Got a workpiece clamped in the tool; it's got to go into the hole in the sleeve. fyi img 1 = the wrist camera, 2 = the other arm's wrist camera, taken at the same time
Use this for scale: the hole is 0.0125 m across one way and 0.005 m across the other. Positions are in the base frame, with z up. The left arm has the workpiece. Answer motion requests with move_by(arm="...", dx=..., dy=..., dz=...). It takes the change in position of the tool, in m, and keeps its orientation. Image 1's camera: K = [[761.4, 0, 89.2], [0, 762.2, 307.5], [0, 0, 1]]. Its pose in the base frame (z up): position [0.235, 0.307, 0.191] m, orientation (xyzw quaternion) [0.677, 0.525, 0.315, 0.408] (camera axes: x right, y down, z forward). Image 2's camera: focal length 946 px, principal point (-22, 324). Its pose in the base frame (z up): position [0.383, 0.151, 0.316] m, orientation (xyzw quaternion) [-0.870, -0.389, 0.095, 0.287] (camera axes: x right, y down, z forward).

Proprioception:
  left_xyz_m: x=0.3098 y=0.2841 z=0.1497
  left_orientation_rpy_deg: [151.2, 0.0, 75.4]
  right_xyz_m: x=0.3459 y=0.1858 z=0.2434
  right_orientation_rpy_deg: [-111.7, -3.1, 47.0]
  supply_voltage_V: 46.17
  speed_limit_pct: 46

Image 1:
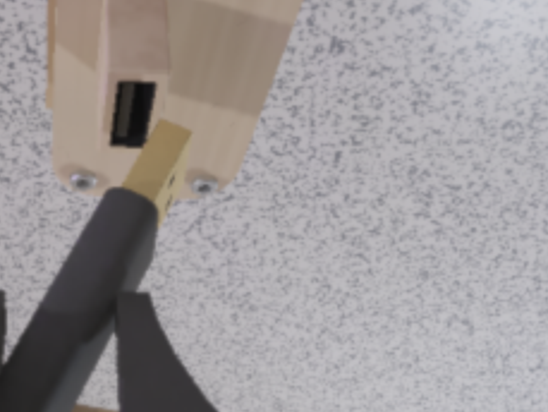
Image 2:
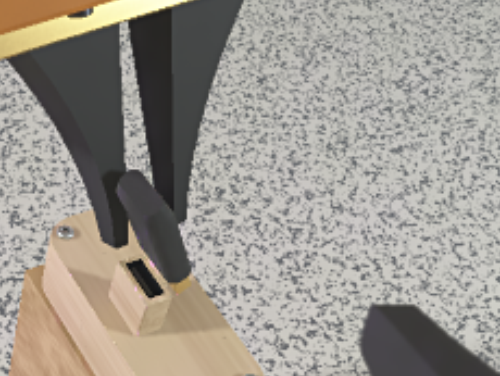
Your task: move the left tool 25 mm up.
move_by(arm="left", dx=0.0000, dy=0.0000, dz=0.0250)

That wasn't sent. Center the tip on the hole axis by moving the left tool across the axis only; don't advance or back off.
move_by(arm="left", dx=-0.0045, dy=-0.0044, dz=0.0000)
